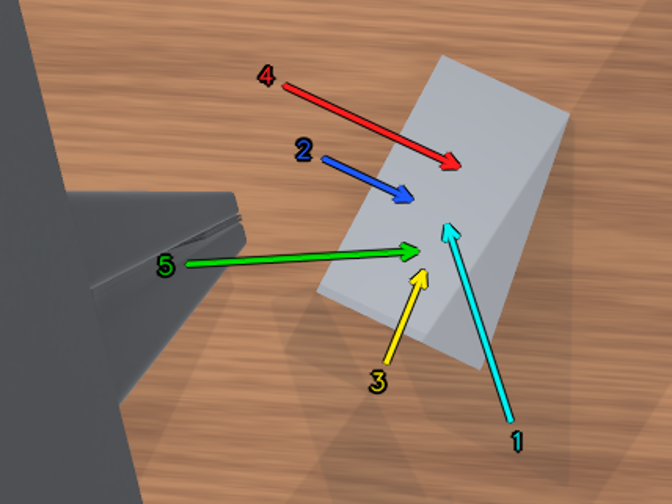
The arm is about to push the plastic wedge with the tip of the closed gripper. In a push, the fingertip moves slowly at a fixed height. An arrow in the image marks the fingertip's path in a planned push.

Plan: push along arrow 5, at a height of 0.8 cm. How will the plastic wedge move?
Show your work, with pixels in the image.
The push goes from (188, 264) to (415, 251).
In the image, it goes mostly right.
The center of mass is at (445, 218). Projected to the push's height, it's at (447, 214).
The push's line passes below the center of mass.
Pushing right, below the center of mass, turns it counterclockwise.
Answer: It slides, and turns counterclockwise by about 20° (seen from above).
